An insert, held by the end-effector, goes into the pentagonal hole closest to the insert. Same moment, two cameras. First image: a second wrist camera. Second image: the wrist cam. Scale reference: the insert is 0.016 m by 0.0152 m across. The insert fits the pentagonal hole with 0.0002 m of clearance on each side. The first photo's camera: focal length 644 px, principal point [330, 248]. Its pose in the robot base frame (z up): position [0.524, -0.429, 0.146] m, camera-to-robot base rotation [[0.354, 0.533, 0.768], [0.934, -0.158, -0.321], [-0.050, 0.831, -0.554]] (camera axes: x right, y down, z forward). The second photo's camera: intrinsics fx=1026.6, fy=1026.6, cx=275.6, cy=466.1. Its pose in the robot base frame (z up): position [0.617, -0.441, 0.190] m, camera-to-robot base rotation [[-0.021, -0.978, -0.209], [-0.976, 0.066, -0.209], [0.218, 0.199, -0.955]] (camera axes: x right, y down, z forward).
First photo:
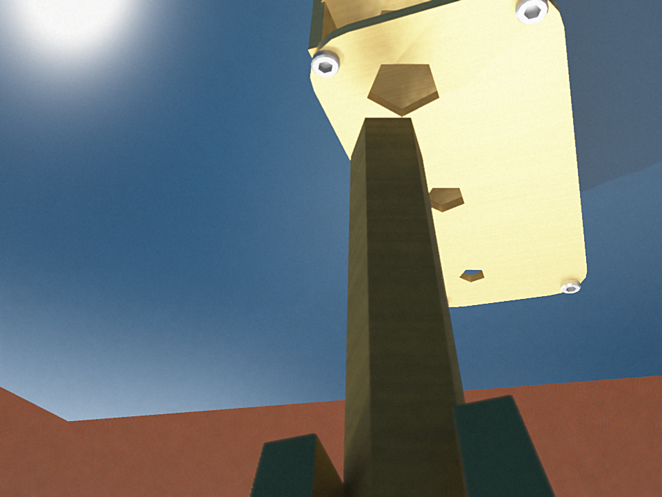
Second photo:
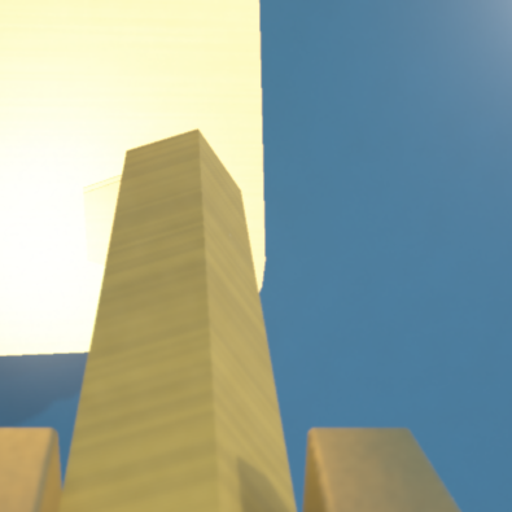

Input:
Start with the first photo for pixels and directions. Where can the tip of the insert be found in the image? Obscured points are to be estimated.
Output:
[386, 146]

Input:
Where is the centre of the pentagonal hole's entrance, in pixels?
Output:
[403, 88]

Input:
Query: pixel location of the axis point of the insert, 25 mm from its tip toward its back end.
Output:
[391, 206]

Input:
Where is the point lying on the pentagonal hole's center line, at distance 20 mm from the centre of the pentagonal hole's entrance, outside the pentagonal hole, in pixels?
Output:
[404, 156]

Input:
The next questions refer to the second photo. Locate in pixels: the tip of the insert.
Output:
[178, 189]

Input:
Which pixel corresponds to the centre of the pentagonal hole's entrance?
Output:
[134, 223]

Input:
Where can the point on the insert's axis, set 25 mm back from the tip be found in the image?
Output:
[177, 252]

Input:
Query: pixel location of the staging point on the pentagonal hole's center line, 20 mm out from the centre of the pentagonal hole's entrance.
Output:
[147, 219]

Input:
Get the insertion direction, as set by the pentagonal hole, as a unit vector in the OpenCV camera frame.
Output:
[-0.22, -0.20, 0.96]

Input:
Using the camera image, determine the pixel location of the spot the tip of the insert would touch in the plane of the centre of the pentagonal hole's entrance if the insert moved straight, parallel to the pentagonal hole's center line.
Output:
[167, 194]

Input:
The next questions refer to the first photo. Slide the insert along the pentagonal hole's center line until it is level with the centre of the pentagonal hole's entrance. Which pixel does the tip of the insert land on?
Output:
[387, 107]

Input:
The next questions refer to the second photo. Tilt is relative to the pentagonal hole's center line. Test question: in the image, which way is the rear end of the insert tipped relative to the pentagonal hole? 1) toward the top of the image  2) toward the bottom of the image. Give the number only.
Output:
2

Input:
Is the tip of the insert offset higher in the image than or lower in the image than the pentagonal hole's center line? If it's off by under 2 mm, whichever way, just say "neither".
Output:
higher

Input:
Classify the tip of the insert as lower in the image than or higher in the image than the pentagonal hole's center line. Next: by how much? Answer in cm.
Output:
0.42 cm higher

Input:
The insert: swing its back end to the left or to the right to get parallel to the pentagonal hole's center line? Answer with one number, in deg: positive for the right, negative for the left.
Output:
7

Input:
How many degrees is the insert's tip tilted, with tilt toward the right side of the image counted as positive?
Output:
7°

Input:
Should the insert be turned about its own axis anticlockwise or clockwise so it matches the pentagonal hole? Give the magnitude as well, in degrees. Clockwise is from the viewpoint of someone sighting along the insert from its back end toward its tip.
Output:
1 degree anticlockwise

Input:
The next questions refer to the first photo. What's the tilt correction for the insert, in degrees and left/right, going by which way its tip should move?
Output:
2° right

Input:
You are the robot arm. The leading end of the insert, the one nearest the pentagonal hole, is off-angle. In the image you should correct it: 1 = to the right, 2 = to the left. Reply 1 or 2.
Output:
1
